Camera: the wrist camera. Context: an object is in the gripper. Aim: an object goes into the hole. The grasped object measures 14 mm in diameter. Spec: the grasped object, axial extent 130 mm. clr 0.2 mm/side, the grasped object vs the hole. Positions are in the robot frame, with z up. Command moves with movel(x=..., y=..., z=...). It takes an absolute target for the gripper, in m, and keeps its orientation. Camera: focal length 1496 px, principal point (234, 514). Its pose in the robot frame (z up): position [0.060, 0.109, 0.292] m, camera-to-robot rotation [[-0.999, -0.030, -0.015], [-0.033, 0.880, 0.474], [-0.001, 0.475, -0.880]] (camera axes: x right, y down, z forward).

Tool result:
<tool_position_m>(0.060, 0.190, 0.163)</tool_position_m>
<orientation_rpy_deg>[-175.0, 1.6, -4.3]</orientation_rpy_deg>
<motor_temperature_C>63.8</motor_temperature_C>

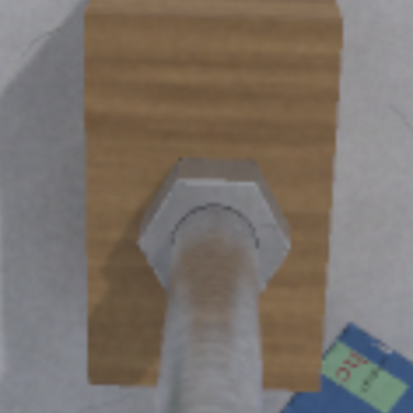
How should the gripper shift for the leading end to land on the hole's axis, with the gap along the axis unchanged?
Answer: movel(x=0.060, y=0.190, z=0.163)
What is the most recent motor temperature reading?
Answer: 63.8 C
